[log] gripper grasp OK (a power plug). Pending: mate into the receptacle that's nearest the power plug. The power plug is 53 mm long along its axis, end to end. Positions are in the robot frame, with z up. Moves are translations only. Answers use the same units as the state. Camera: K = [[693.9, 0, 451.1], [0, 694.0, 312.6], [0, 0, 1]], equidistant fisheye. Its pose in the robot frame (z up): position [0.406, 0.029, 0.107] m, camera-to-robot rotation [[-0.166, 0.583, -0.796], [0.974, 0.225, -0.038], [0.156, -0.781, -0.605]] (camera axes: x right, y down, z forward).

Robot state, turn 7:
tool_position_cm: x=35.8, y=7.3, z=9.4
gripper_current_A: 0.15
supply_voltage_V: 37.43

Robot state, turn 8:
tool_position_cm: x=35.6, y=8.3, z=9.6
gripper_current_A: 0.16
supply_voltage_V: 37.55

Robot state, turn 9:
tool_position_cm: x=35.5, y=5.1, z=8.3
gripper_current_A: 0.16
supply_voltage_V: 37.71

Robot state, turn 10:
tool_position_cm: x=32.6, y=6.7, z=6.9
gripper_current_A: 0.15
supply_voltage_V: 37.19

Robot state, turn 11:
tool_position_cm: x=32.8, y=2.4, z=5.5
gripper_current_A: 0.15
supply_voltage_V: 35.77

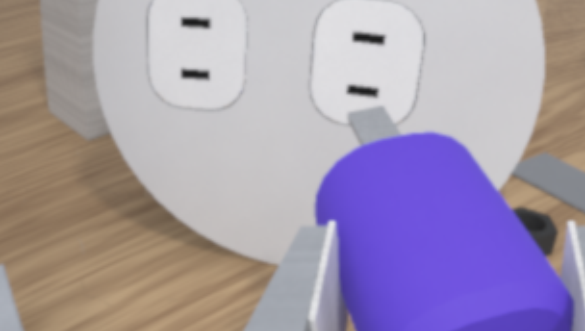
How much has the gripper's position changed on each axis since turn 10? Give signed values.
x=0.2, y=-4.3, z=-1.4
